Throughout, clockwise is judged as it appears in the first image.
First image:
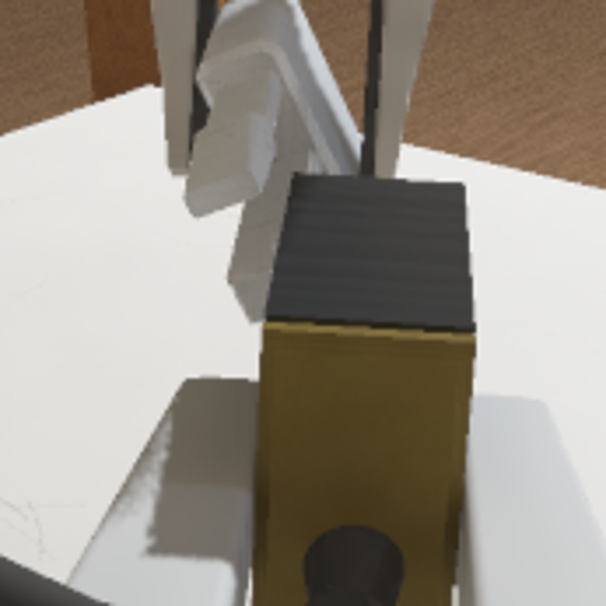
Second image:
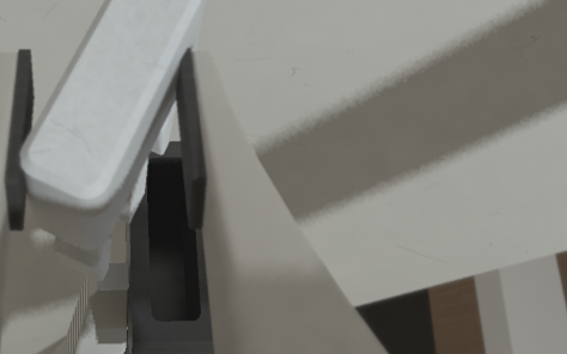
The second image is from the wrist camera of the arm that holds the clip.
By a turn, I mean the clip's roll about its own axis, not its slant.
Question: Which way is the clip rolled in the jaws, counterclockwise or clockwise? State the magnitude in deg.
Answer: Counterclockwise, 26°
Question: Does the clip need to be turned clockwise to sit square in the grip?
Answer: Yes
